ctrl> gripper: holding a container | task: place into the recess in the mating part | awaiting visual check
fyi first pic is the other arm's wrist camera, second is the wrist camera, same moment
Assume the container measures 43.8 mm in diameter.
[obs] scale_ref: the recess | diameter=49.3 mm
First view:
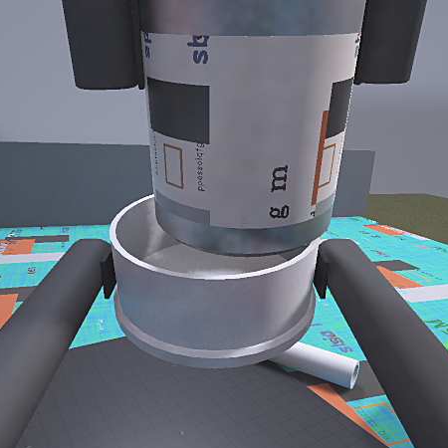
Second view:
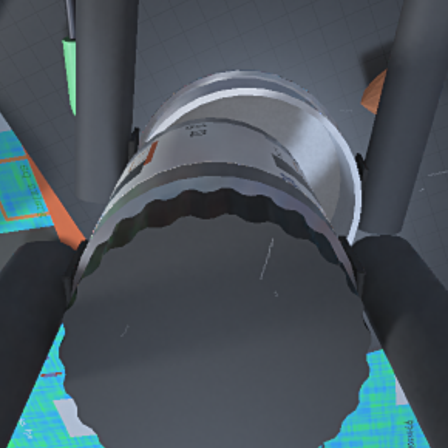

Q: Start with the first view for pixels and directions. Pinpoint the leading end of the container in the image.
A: (242, 218)

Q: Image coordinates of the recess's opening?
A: (214, 222)

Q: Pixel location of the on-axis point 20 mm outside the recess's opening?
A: (214, 142)

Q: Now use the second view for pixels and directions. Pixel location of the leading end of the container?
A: (213, 215)

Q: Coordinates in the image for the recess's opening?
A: (245, 208)

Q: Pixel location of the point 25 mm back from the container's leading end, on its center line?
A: (214, 255)

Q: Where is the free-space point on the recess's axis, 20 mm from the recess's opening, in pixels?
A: (250, 238)

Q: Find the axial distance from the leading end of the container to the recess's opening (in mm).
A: 0.1

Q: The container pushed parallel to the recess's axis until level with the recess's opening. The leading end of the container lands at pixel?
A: (213, 214)

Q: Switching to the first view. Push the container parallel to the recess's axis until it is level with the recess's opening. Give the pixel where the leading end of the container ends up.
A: (242, 218)

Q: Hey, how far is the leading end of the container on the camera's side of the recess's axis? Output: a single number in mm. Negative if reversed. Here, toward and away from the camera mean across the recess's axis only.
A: -2.7

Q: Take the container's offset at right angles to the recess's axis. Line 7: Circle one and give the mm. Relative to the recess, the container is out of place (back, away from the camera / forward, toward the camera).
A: Back, away from the camera, 2.7 mm

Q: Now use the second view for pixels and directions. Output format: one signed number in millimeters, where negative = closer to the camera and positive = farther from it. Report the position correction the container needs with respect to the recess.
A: -0.9

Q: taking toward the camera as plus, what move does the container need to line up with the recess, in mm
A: +0.9 mm
